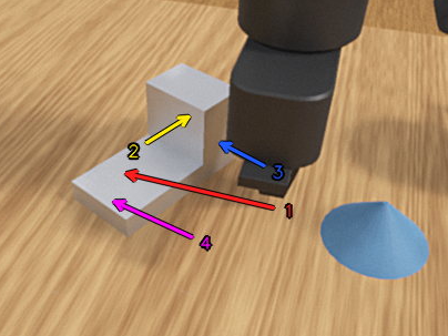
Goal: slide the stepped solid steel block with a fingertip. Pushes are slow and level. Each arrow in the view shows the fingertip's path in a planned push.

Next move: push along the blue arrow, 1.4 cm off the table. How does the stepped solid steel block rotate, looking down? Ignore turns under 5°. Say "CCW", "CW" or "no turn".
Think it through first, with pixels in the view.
The push goes from (264, 165) to (221, 143).
In the view, it goes mostly left.
The center of mass is at (174, 142). Projected to the push's height, it's at (174, 148).
The push's line passes above the center of mass.
Pushing left, above the center of mass, turns it counterclockwise.
Answer: CCW
